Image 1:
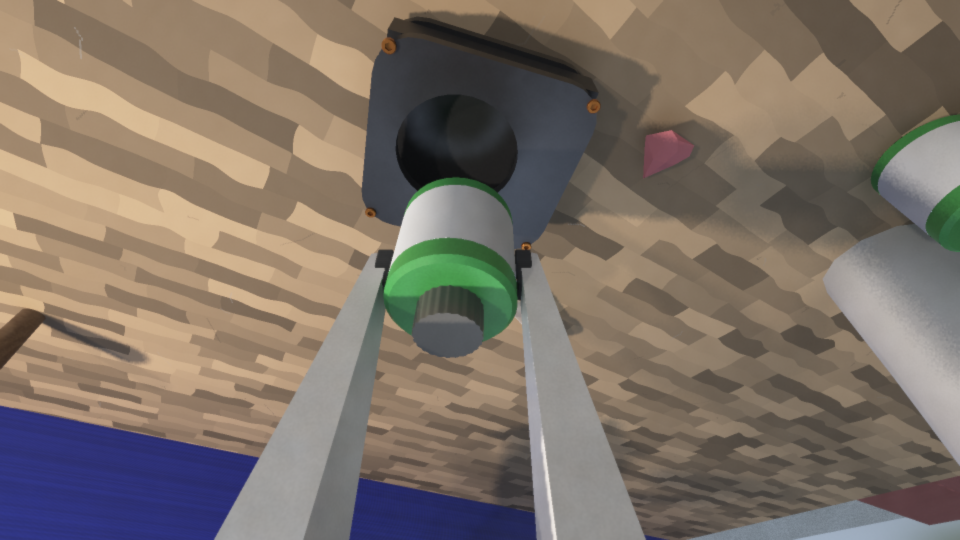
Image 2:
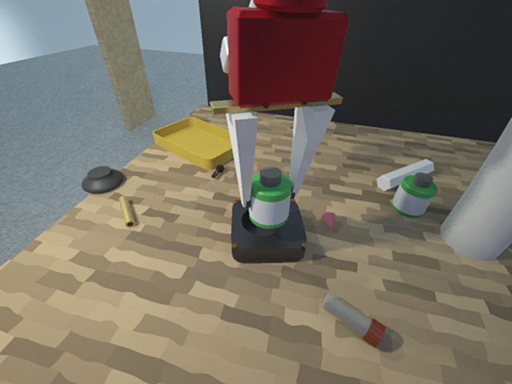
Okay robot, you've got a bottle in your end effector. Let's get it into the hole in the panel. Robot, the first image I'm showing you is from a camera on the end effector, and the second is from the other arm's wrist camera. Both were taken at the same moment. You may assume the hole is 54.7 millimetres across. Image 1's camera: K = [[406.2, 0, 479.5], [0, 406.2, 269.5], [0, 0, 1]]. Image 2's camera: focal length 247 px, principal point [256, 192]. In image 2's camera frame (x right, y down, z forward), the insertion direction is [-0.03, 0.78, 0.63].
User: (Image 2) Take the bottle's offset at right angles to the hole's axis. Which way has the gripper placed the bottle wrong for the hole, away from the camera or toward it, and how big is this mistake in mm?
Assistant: Toward the camera, 16.7 mm.
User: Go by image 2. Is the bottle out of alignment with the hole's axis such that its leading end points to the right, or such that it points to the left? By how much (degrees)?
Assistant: 2° right
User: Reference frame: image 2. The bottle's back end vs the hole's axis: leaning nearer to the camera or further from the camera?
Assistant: Further
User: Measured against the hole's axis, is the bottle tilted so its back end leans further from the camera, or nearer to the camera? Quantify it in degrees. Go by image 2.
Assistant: 2° further
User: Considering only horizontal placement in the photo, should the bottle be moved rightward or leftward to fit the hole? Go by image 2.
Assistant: It should be moved leftward.
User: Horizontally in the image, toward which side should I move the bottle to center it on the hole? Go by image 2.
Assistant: The left.
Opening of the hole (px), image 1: [456, 155]
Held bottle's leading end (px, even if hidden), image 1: [458, 222]
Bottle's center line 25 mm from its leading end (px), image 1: [455, 260]
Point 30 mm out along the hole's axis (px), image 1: [453, 194]
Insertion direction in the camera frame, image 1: [0.01, -0.71, 0.71]
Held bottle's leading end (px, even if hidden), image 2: [268, 216]
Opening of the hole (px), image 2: [261, 219]
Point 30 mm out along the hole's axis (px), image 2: [262, 203]
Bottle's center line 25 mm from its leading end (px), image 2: [269, 199]
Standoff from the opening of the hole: 24.6 mm
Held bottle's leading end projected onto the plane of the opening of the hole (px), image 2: [267, 229]
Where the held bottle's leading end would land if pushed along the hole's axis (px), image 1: [461, 190]
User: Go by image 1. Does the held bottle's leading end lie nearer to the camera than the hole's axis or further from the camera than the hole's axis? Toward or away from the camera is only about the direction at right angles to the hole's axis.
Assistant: Further
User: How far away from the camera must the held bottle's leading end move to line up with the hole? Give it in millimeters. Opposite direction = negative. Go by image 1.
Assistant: -18.4
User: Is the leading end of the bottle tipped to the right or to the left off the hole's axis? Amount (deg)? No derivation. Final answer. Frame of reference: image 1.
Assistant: 1° right
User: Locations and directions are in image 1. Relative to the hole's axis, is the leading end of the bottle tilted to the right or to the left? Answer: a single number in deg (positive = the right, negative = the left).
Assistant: 1
